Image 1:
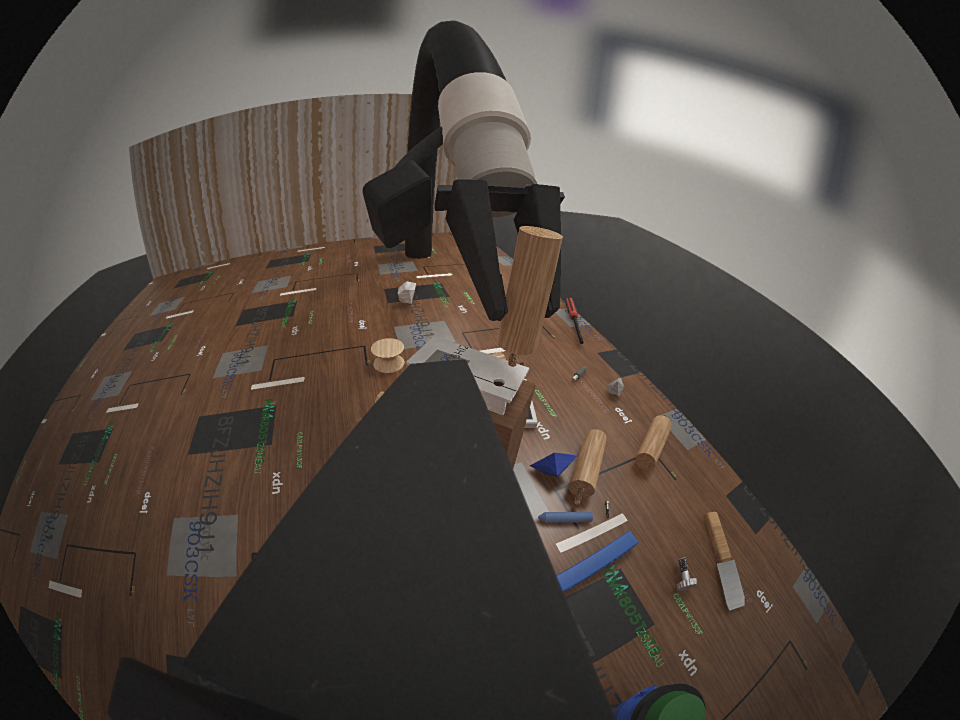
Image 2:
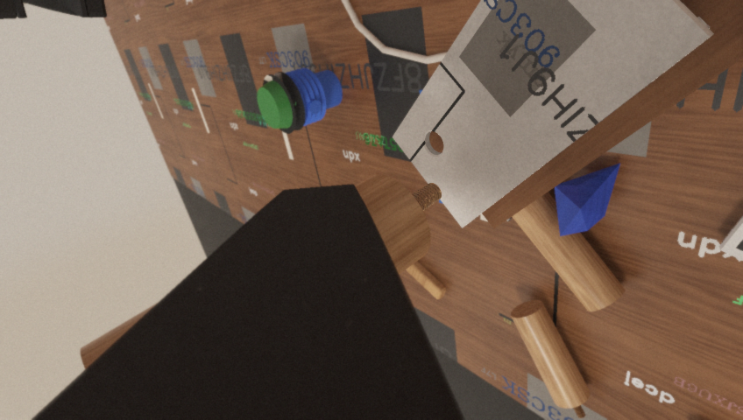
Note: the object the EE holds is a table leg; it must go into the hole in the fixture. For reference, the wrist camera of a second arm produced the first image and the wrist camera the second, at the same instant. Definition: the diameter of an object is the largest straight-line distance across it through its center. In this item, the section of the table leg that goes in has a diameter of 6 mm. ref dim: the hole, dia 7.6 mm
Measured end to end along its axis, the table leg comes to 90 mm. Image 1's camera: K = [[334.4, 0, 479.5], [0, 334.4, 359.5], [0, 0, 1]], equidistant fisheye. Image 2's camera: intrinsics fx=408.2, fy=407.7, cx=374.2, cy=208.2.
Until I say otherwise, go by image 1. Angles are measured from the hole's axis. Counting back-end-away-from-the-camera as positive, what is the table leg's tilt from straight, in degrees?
1.5 degrees
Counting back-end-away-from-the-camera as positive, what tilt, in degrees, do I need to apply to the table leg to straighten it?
-1.5 degrees
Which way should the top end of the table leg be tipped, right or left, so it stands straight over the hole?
It should be tipped left.
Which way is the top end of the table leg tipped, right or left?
It's tipped right.
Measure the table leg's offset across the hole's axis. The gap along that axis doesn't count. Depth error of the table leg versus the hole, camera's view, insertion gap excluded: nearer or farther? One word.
farther
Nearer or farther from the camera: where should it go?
nearer
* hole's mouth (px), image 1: [498, 382]
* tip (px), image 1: [512, 364]
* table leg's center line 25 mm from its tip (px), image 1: [519, 332]
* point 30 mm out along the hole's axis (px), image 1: [504, 344]
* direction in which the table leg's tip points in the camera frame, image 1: [-0.13, 0.81, 0.57]
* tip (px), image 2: [434, 191]
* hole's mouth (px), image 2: [433, 143]
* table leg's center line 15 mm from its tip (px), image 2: [399, 214]
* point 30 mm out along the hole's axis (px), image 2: [359, 180]
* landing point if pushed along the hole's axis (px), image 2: [451, 181]
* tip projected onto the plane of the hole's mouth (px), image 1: [510, 373]
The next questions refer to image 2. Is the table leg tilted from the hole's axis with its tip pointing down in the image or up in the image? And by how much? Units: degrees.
2.6 degrees up
